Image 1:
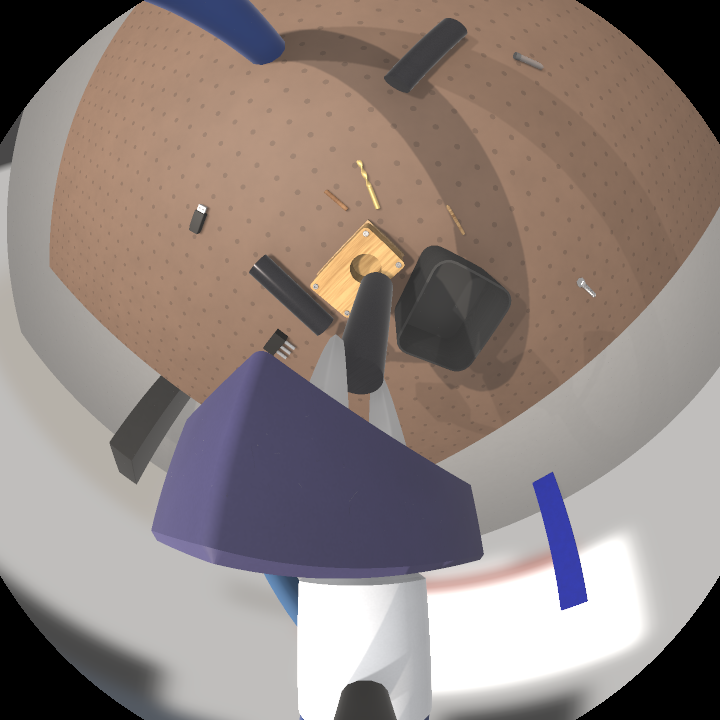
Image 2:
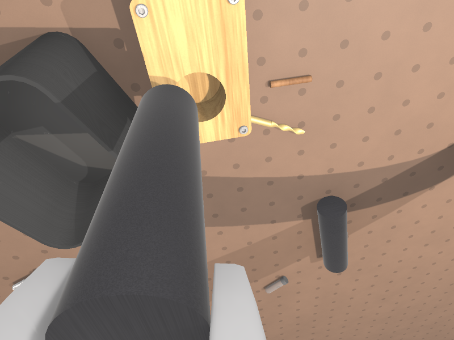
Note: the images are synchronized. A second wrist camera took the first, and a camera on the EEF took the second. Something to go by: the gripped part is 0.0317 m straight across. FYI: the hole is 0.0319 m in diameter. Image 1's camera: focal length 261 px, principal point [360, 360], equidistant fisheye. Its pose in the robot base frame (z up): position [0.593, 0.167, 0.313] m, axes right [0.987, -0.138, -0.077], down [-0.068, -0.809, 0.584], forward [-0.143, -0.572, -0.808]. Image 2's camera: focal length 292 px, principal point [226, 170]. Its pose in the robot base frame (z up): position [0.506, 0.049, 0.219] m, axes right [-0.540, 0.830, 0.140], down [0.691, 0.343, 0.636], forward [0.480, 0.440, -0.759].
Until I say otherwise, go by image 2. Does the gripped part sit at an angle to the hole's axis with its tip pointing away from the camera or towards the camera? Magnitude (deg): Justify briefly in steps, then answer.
If it were straight, the gripped part would be seen about 29° from end-on
It's seen about 22° from end-on
Its rear end leans 29 - 22 = 7° towards the camera, so its tip points away from the camera
=> Away, 7 degrees

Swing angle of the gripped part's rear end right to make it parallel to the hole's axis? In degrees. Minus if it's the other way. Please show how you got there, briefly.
Tip at [168, 113]
50 mm back along its center line: [161, 160]
If it were straight, that would be at [167, 171]
The difference has a component of 4.5 px left
At about 2.49 px/mm, that's 4.5 / 2.49 = 1.8 mm
Its rear end leans asin(1.8 / 50) = 2° that way, so its tip points right
=> +2
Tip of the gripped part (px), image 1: [376, 287]
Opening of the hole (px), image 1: [365, 269]
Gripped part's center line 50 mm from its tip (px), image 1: [370, 313]
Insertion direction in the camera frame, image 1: [0.08, -0.58, 0.81]
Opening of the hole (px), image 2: [199, 98]
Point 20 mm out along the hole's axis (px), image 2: [201, 115]
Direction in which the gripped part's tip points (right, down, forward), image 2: [-0.11, -0.54, 0.83]
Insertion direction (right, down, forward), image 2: [-0.14, -0.64, 0.76]
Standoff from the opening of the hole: 15.6 mm
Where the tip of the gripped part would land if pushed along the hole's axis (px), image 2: [169, 100]
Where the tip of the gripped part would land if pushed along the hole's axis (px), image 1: [376, 281]

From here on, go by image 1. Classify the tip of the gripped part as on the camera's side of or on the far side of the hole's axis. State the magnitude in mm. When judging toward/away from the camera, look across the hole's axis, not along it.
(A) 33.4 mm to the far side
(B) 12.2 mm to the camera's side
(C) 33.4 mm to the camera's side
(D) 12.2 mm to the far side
D

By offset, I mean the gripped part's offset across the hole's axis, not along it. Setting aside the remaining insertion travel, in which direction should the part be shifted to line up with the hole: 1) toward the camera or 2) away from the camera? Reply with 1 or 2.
1
